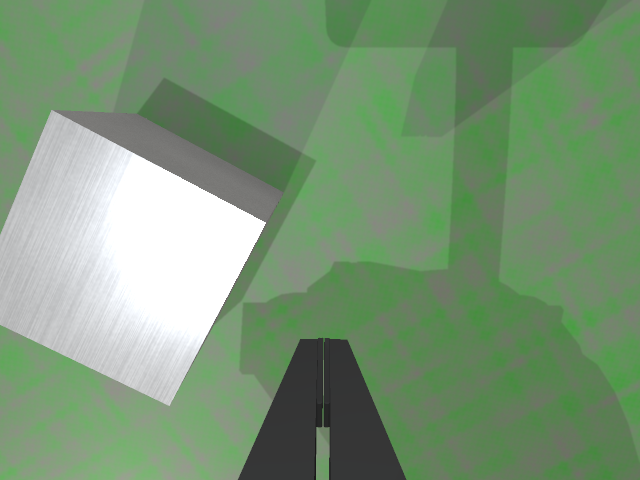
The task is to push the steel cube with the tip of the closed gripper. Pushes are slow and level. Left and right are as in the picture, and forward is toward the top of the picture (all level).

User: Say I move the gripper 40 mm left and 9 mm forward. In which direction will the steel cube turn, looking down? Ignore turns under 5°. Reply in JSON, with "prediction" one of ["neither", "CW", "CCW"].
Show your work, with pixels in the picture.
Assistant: The push goes from (323, 349) to (155, 312).
In the picture, it goes mostly left.
The center of mass is at (151, 242). Projected to the push's height, it's at (130, 256).
The push's line passes below the center of mass.
Pushing left, below the center of mass, turns it clockwise.
Answer: {"prediction": "CW"}

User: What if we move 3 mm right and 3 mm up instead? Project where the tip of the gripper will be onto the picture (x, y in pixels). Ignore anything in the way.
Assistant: (335, 356)

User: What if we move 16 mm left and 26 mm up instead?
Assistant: (243, 405)

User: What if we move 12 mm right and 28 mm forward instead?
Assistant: (374, 238)
